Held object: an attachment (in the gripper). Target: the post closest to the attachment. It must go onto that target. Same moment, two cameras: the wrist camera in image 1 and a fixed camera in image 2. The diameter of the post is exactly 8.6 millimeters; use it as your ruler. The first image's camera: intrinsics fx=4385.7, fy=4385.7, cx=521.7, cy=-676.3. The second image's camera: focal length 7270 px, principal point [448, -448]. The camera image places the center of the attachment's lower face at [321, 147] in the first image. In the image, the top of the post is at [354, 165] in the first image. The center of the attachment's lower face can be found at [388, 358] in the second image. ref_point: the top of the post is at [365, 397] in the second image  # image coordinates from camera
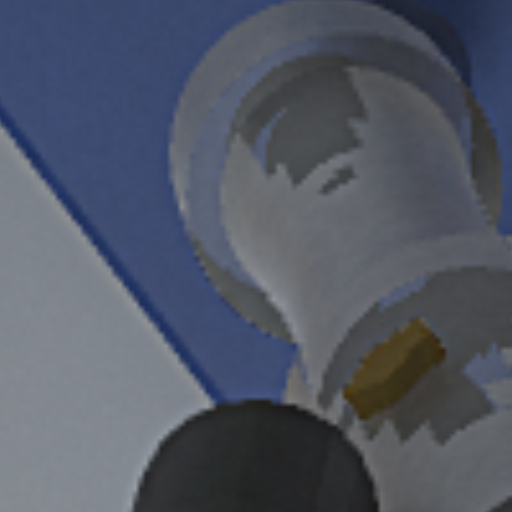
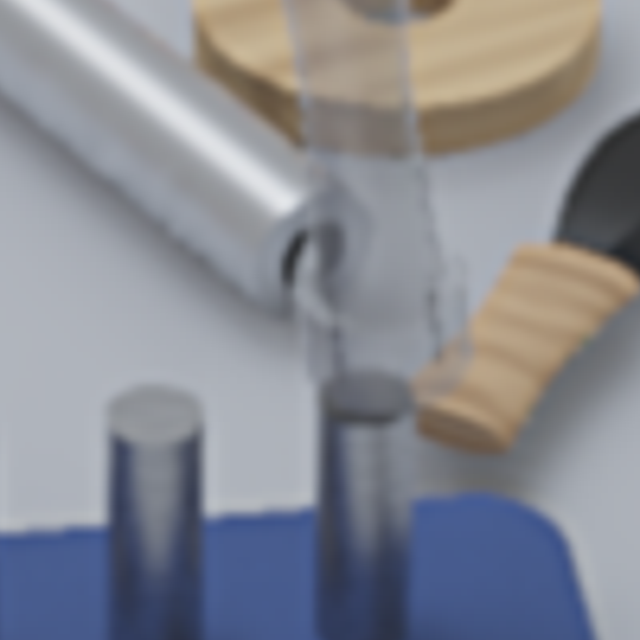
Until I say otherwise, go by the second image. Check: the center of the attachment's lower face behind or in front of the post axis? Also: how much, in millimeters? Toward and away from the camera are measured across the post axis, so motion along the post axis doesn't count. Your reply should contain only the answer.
0.3 mm behind
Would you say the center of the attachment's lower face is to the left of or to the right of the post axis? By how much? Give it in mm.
2.0 mm right
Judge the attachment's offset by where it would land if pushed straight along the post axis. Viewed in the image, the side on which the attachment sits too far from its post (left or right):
Right
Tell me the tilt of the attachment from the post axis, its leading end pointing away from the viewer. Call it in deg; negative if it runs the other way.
10
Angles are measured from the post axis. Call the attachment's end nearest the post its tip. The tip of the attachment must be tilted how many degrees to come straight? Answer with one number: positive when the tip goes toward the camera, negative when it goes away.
+10°
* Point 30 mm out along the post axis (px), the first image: [294, 304]
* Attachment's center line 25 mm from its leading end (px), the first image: [384, 264]
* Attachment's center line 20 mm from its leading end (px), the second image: [368, 189]
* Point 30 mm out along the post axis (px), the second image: [369, 103]
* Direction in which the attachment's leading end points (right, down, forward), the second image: [0.08, 0.77, 0.63]
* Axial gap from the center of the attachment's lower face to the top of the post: 3.8 mm
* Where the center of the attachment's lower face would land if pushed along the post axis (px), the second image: [388, 395]
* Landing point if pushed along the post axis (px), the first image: [328, 132]
